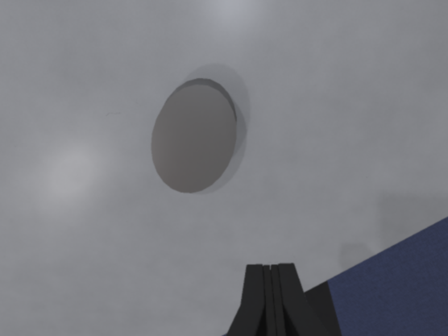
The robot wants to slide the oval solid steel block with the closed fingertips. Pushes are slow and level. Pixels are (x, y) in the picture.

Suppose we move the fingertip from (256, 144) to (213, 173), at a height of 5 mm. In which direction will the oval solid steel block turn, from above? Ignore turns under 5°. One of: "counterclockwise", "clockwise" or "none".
clockwise
